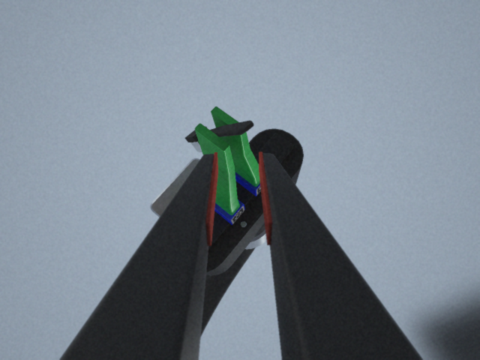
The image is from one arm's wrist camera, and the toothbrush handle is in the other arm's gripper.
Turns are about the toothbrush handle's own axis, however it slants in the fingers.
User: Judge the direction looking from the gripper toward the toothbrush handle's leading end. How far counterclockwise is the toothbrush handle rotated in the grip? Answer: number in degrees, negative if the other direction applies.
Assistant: 8
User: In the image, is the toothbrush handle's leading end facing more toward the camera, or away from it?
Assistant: Toward
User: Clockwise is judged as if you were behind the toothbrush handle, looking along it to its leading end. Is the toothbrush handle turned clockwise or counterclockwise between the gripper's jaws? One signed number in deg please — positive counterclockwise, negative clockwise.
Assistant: 8
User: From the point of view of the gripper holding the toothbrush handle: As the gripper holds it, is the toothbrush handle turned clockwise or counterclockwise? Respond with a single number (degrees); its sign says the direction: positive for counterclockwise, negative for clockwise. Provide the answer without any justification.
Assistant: 8
